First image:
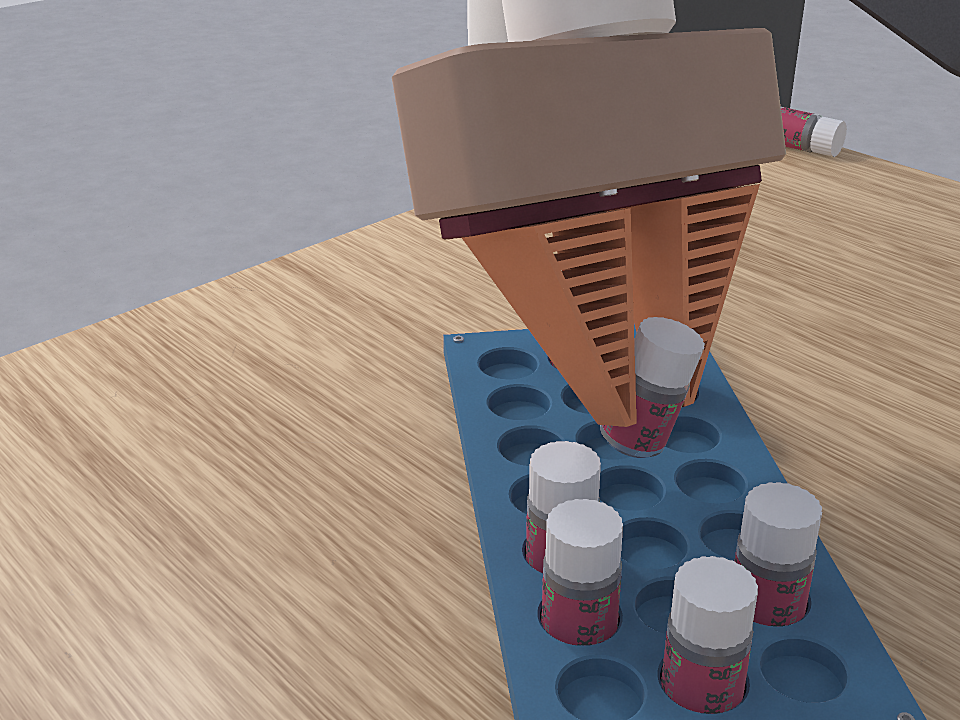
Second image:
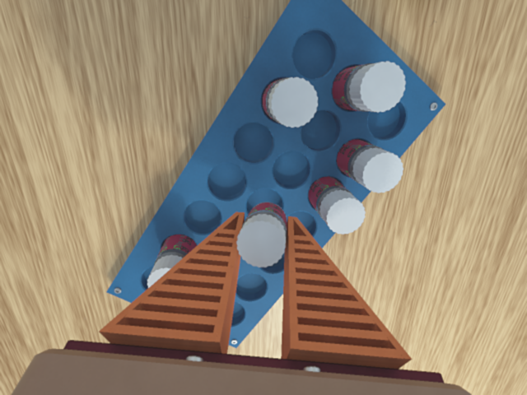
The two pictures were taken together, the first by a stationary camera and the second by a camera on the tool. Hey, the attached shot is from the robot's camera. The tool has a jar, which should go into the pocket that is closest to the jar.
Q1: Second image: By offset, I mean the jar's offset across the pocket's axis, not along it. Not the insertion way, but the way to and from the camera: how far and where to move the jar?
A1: 1 mm closer to the camera

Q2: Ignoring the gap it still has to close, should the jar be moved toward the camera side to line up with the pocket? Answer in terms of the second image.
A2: Yes

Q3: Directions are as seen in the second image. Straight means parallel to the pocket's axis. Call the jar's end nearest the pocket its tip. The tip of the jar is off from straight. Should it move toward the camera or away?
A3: toward

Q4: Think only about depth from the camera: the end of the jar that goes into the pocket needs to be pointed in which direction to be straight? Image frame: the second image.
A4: Toward the camera

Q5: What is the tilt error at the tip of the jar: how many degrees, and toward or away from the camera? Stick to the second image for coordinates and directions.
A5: 13° away from the camera

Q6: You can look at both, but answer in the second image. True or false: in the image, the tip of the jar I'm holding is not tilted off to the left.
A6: True

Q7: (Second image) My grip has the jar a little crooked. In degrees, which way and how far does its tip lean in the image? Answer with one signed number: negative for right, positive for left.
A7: -7°

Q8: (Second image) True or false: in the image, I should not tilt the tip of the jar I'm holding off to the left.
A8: False
